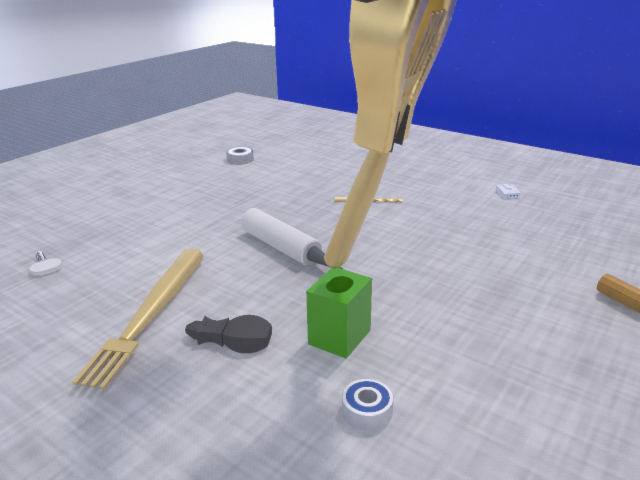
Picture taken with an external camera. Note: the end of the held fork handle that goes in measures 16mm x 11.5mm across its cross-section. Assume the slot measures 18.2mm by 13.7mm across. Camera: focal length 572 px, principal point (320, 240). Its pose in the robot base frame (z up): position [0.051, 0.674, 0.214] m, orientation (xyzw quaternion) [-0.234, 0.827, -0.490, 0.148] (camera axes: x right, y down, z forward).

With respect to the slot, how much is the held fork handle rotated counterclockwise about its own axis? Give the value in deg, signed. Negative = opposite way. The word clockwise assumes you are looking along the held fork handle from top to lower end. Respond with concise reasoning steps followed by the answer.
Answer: Across its lower end, its midline runs from (328, 260) to (338, 266)
Matched to the slot, that would run from (328, 260) to (338, 266)
So it's rolled about 0°
So: 0
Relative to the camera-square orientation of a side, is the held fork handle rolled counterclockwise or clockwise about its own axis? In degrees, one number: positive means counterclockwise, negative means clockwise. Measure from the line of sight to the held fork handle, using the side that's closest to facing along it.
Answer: -17
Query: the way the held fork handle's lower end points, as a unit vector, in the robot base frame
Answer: [0.34, 0.02, -0.94]
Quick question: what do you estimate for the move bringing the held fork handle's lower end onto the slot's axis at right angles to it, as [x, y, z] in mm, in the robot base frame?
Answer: [-4.5, 0.9, 0.0]
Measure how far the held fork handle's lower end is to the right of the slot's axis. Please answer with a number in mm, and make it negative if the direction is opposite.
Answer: -3.4
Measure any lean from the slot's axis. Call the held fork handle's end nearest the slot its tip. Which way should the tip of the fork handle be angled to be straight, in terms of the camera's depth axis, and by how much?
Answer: Toward the camera, 9°
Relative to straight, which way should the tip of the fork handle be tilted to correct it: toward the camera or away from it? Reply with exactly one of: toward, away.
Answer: toward
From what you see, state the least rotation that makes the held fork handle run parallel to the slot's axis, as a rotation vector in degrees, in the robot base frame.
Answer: [-1, 20, 0]
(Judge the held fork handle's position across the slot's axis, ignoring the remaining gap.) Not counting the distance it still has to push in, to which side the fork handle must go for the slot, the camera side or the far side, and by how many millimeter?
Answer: To the camera side, 3.1 mm.
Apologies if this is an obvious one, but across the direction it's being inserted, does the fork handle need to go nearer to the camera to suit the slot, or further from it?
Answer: nearer
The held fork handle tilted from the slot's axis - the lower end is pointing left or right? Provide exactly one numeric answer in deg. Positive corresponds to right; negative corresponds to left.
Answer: -18
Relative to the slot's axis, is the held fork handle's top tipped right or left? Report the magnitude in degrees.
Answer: right, 18°
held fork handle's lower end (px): (333, 263)
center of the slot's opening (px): (339, 284)
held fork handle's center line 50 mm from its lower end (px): (363, 192)
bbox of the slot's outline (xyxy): [325, 276, 353, 293]
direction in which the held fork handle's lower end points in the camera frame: [-0.29, 0.75, 0.59]
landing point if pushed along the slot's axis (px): (333, 281)
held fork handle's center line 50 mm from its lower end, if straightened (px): (333, 180)
